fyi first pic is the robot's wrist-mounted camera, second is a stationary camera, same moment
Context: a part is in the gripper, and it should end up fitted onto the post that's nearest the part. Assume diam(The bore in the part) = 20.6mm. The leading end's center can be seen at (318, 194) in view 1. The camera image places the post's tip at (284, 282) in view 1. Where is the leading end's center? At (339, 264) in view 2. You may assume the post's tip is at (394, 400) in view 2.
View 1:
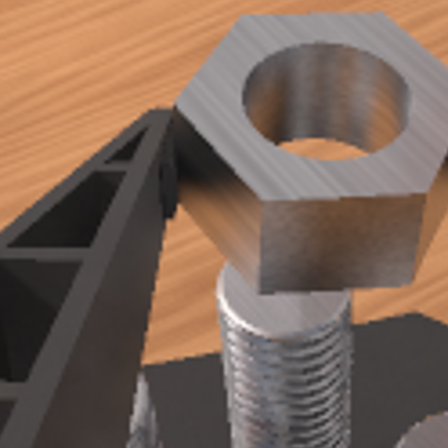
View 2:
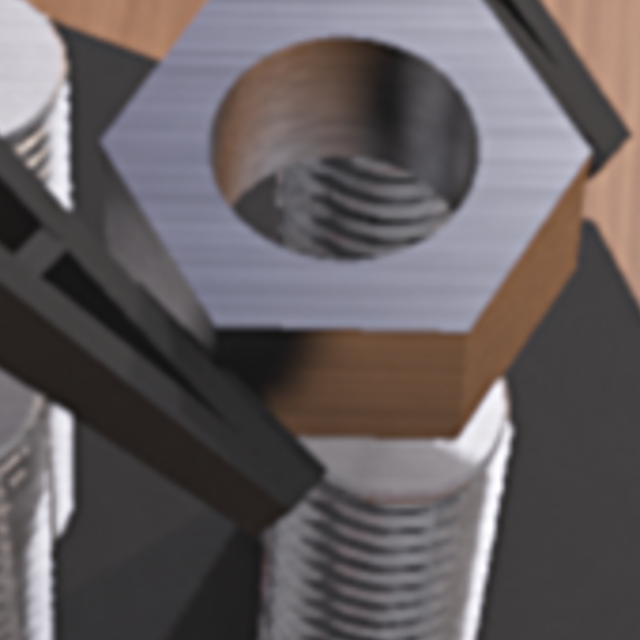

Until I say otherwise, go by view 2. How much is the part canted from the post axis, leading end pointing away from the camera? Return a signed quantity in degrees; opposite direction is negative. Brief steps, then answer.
If it were straight, the part would be seen about 35° from end-on
It's seen about 32° from end-on
Its upper end leans 35 - 32 = 3° toward the camera, so its leading end points away from the camera
So: 3
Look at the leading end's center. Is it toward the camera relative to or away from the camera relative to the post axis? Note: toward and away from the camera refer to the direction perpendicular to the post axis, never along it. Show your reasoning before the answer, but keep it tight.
View 2: leading end at (339, 264), post at (394, 400)
View 1: leading end at (318, 194), post at (284, 282)
Let g be the gap along the axis, d the offset away from view 2's camera, and s the offset to the right in view 2
s ≈ -5.7 mm
In view 2 it looks 10.2 mm out along the axis: 0.55 g + 0.84 d + 0.01 s = 10.2
In view 1 it looks 11.1 mm out along the axis: 0.62 g - 0.38 d + 0.68 s = 11.1
Solving: g = 22.6 mm, d = -2.6 mm
So: toward
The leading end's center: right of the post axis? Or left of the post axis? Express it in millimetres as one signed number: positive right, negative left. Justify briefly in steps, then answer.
Leading end at (339, 264), post at (394, 400)
Gap along the axis ≈ 22.5 mm
Pushed straight on, it lands at (325, 416)
Its miss has a component of 67.4 px left
Scale that way ≈ 11.91 px/mm
Offset = 67.4 / 11.91 = 5.7 mm
So: -5.7
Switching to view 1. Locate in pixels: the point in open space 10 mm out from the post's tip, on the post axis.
(282, 237)
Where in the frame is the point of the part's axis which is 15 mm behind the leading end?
(326, 110)
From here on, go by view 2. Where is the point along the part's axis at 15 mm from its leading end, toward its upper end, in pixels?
(343, 160)
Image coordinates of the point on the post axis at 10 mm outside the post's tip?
(402, 335)
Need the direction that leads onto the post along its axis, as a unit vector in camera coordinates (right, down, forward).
[0.03, 0.59, 0.81]
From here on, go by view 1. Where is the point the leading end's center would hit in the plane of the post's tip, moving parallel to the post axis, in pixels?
(319, 302)
